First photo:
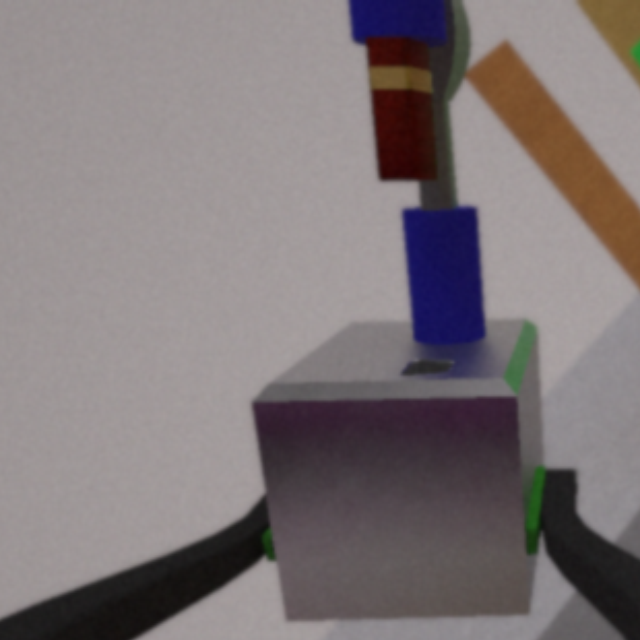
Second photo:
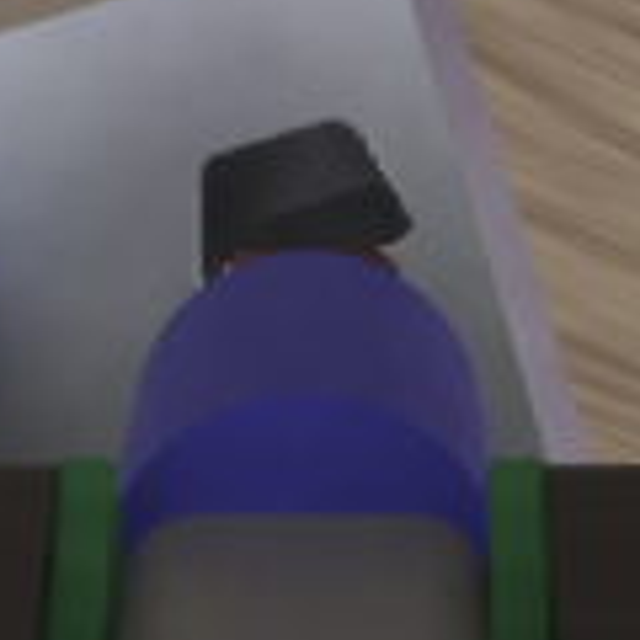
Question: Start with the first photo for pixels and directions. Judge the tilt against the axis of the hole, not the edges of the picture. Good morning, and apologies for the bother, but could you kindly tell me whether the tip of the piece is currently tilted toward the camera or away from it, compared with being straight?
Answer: Toward

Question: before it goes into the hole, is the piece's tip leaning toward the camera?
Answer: yes

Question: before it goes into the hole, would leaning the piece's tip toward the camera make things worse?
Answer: yes
